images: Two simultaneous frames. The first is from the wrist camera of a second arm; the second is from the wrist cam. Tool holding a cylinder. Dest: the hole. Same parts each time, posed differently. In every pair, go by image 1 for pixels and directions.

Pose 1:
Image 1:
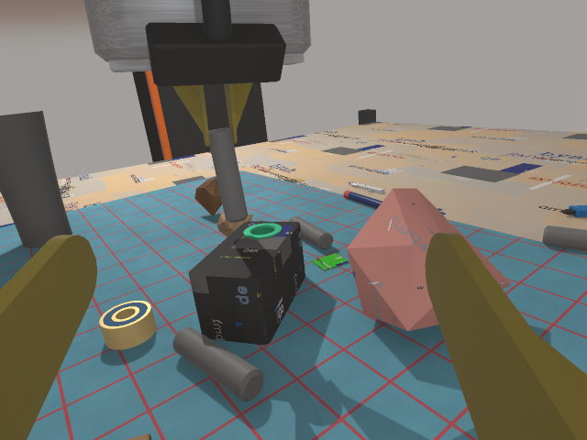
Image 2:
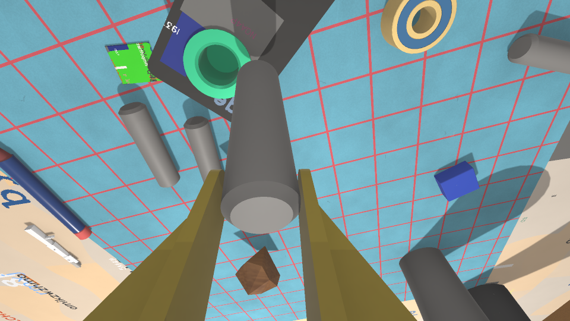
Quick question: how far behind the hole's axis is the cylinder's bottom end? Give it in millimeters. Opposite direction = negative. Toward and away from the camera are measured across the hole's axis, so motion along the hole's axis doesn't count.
-2

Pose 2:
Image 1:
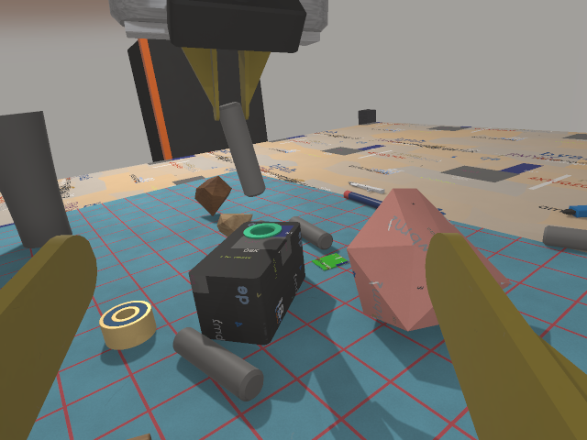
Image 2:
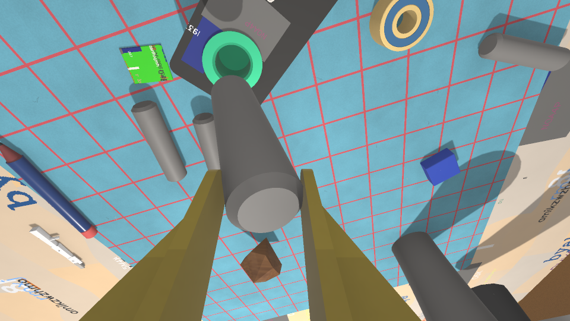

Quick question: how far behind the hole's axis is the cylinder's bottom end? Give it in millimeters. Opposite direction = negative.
4

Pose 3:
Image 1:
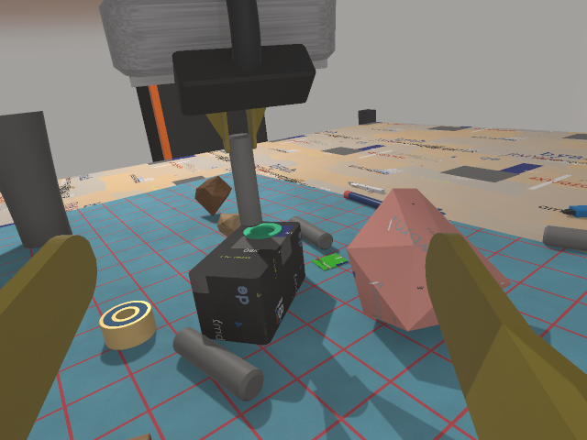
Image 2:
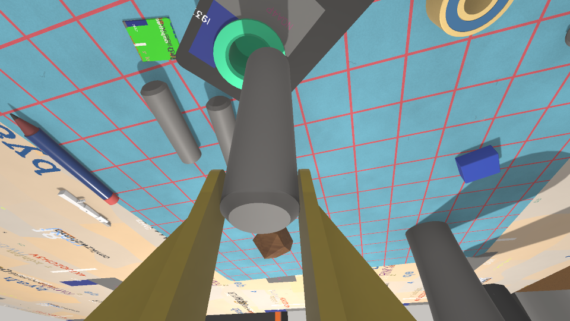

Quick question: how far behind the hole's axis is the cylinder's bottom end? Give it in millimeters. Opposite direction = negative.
-2

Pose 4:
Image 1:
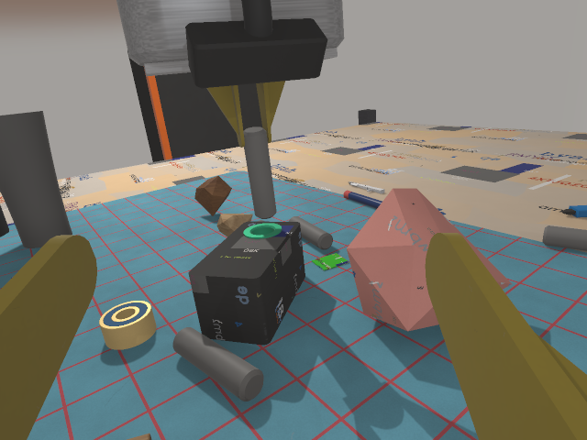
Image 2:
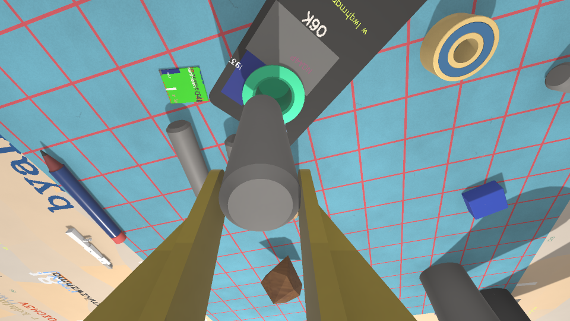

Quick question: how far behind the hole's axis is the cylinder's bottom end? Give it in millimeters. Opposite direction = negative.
4

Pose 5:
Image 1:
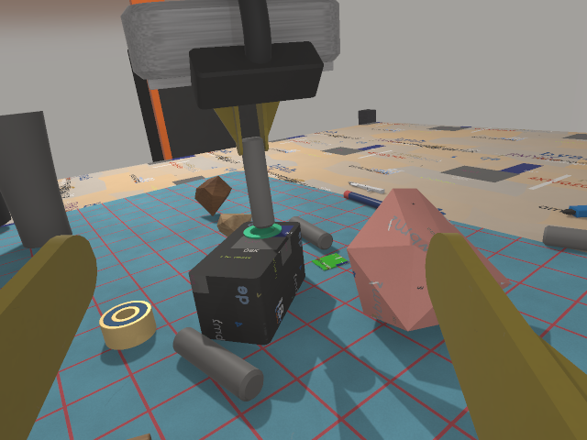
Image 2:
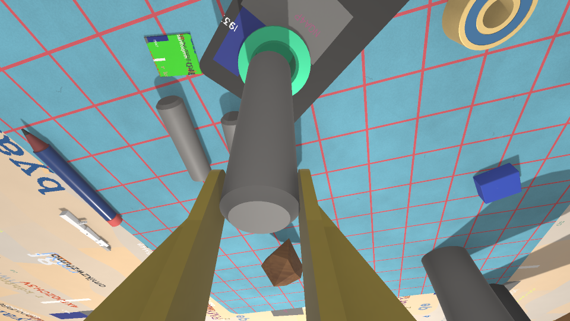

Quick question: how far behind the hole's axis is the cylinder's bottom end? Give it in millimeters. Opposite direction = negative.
1
